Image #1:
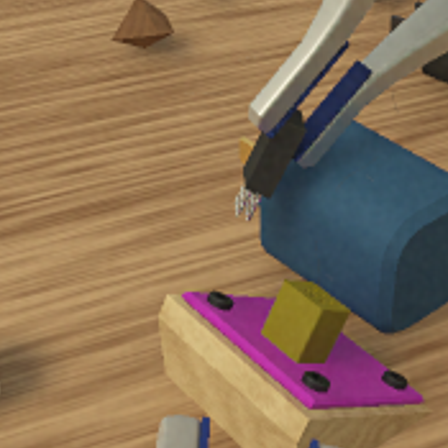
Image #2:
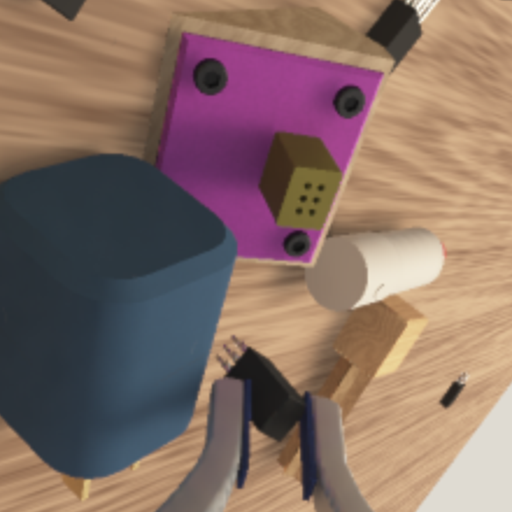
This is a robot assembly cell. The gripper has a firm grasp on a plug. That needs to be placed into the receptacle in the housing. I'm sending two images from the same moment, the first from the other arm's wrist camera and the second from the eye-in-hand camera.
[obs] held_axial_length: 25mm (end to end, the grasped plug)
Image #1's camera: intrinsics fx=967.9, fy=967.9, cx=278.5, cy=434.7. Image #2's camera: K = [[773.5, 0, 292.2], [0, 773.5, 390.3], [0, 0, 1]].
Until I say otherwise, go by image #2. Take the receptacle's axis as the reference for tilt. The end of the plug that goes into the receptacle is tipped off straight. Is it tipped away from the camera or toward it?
away

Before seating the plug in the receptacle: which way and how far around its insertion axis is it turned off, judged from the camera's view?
clockwise 32°

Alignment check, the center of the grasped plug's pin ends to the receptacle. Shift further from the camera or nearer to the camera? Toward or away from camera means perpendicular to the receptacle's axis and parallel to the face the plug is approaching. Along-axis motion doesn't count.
Nearer

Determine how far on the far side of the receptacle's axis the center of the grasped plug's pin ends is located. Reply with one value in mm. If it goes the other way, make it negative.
24.3

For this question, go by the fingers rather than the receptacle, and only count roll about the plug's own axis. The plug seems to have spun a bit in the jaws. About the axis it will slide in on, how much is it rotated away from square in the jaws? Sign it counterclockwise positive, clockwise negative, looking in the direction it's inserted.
-29°

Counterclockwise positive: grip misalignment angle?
-29°

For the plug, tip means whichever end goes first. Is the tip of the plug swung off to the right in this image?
No.

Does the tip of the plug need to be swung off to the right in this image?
Yes.

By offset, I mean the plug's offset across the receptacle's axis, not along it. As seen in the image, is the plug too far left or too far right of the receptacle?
Too far left

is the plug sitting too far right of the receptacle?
no
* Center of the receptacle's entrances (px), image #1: [317, 295]
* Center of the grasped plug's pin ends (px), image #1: [241, 211]
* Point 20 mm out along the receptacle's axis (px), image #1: [361, 203]
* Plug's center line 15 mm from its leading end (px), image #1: [270, 155]
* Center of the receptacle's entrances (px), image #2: [309, 199]
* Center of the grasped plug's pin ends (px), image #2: [229, 349]
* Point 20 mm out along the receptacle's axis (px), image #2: [347, 268]
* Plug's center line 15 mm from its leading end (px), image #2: [261, 389]
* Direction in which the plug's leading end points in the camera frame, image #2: [-0.46, -0.54, 0.70]
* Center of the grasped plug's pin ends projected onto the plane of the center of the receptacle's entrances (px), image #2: [226, 342]
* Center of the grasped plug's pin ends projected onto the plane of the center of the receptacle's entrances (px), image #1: [237, 220]

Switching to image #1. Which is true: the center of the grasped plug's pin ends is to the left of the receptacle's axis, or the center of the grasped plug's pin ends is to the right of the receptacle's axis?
Left
